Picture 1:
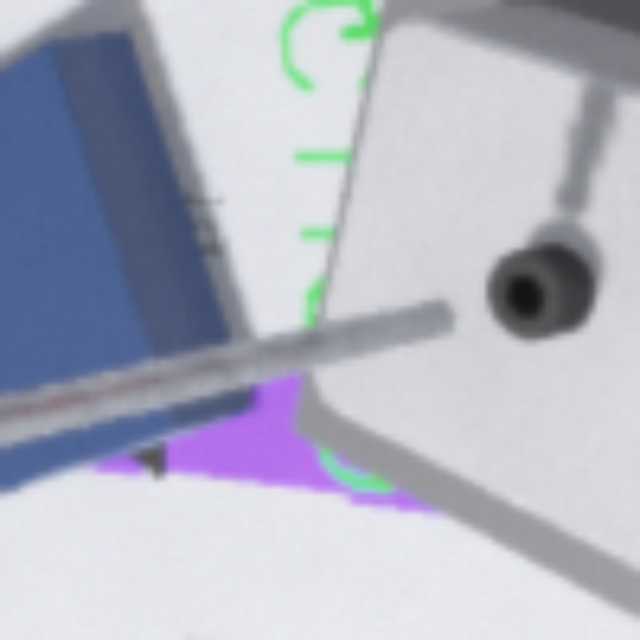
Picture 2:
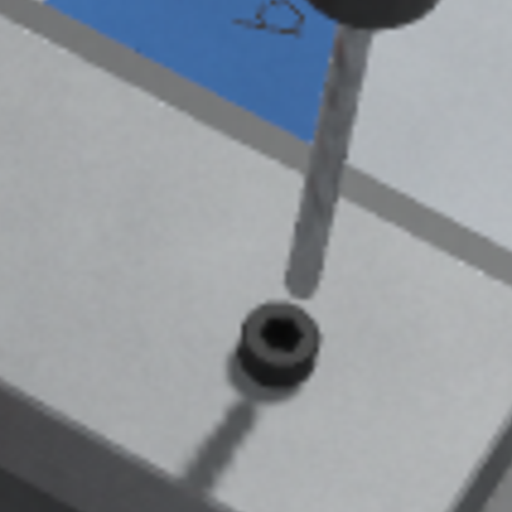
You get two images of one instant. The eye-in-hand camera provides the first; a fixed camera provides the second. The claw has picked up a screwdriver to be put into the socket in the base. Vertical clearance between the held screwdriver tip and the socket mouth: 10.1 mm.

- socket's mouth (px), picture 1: [523, 296]
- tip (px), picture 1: [441, 317]
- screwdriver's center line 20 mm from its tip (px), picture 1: [286, 353]
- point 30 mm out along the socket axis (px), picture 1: [296, 349]
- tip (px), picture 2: [300, 286]
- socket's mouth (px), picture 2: [281, 333]
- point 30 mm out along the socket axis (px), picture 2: [310, 192]
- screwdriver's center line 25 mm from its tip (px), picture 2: [326, 166]
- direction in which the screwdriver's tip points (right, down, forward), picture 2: [0.04, 0.60, 0.80]
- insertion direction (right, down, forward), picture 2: [0.04, 0.60, 0.80]
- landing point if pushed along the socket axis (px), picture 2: [291, 333]
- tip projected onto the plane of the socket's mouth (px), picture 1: [514, 299]
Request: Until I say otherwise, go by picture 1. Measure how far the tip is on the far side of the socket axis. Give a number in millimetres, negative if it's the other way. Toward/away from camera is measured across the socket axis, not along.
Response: 1.1
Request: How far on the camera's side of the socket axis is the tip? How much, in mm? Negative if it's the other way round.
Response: -1.1
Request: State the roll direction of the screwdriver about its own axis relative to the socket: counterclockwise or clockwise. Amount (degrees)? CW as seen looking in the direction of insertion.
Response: Can't tell exactly from this view: somewhere between 19° clockwise and 18° counterclockwise. A closer look or another angle would help.
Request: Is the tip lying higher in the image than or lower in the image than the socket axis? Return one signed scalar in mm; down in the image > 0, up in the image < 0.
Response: 0.1
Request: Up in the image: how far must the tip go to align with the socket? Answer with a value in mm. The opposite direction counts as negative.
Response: 0.1
